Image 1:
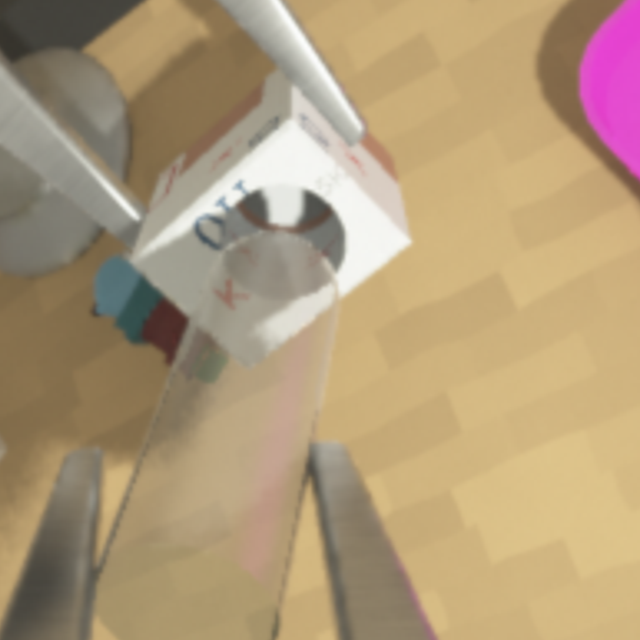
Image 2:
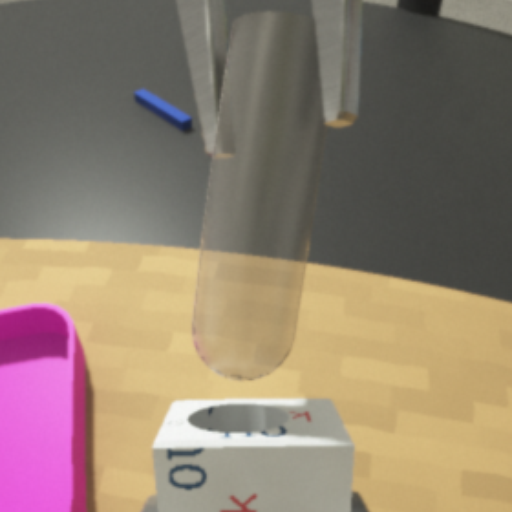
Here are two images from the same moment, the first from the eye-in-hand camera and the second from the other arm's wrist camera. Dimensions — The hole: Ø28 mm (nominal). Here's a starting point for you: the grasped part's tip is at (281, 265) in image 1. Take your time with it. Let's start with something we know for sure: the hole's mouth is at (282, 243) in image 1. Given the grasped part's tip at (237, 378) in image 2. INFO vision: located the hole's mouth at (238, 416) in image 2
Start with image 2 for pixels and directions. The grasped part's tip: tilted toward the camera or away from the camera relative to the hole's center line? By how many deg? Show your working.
If it were straight, the grasped part would be seen about 77° from end-on
It's seen about 75° from end-on
Its tail end leans 77 - 75 = 2° toward the camera, so its tip points away from the camera
Final answer: Away, 2°
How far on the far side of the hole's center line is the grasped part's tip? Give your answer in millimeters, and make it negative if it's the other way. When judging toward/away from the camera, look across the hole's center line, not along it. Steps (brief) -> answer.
Image 2: tip at (237, 378), hole at (238, 416)
Image 1: tip at (281, 265), hole at (282, 243)
Let g be the gap along the axis, d the offset away from image 2's camera, and s the offset to the right in image 2
s ≈ 0.1 mm
In image 2 it looks 10.4 mm out along the axis: 0.96 g + 0.3 d = 10.4
In image 1 it looks -0.1 mm across the axis (right is positive): 0.74 d - 0.67 s = -0.1
Solving: g = 10.8 mm, d = 0.0 mm
Final answer: 0.0
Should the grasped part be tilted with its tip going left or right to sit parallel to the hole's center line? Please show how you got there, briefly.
Tip at (237, 378)
50 mm back along its center line: (262, 190)
If it were straight, that would be at (234, 189)
The difference has a component of 28.1 px right
At about 3.99 px/mm, that's 28.1 / 3.99 = 7.0 mm
Its tail end leans asin(7.0 / 50) = 8° that way, so its tip points left
Final answer: Right
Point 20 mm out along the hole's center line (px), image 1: (280, 285)
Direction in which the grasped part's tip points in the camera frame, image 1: [0.18, -0.64, 0.74]
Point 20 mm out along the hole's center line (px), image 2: (236, 344)
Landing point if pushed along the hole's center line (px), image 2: (238, 417)
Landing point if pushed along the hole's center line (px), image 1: (282, 243)
